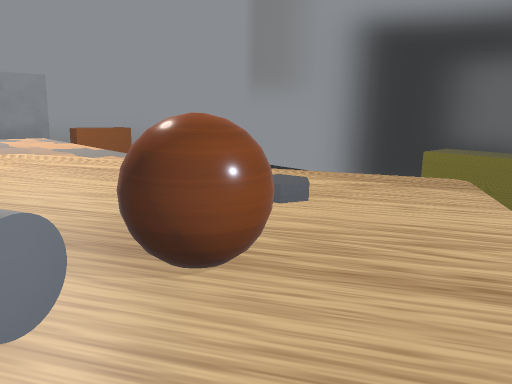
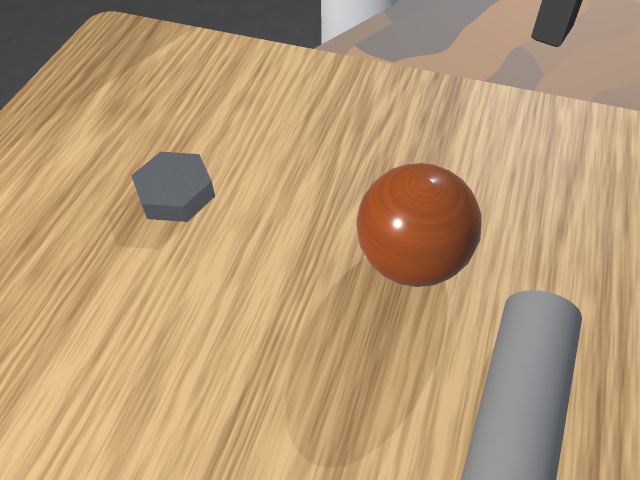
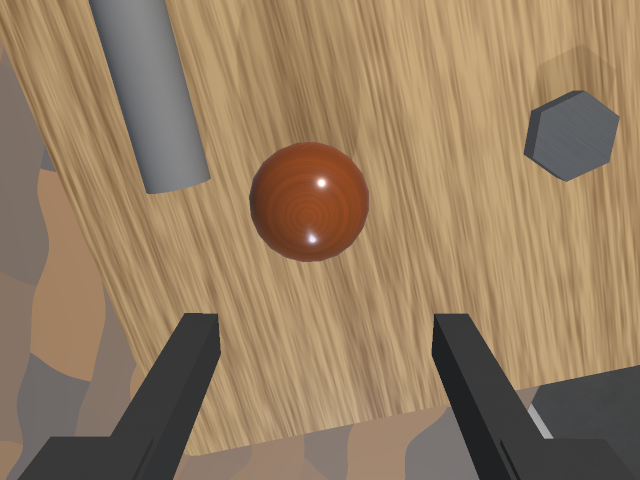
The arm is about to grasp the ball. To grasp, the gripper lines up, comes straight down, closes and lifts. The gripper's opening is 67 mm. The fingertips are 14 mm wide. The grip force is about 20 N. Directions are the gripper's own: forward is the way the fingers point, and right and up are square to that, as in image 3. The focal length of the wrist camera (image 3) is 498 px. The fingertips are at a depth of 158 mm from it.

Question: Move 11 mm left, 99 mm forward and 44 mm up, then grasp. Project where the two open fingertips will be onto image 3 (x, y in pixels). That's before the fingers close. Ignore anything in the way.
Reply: (233, 149) and (372, 149)

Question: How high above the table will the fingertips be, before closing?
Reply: 43 mm

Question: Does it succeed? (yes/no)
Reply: no

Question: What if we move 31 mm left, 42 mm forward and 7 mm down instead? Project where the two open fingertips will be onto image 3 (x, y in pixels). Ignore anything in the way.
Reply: (167, 297) and (333, 297)

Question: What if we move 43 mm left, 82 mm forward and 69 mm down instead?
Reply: (177, 374) and (306, 374)

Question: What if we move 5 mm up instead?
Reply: (219, 317) and (432, 317)

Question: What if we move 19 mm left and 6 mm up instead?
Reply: (158, 315) and (371, 315)

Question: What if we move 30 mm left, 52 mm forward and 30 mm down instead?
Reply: (181, 335) and (334, 335)

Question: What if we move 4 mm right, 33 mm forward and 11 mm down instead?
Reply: (248, 316) and (422, 316)

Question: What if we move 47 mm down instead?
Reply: (229, 452) and (422, 453)
